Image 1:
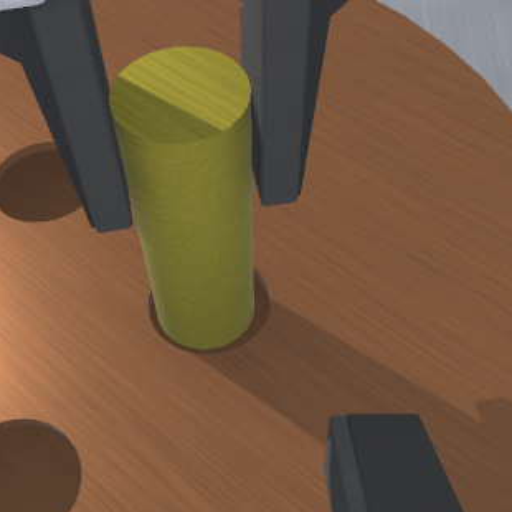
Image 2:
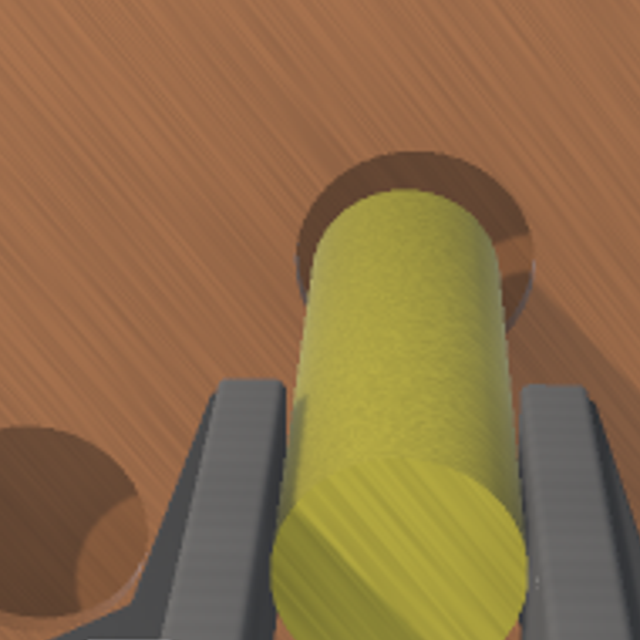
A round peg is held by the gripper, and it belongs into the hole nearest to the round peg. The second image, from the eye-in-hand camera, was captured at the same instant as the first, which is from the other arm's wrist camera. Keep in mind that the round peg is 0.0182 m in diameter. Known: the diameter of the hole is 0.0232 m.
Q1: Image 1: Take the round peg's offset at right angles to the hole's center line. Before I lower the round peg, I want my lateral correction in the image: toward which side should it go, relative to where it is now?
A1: The right.

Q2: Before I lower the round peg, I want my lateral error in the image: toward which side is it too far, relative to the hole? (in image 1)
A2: The left.

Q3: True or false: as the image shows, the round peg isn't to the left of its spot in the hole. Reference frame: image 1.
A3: False

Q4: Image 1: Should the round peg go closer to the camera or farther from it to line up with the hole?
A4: Farther

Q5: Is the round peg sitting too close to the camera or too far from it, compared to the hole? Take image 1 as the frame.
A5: Too close

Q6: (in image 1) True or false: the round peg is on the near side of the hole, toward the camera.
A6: True
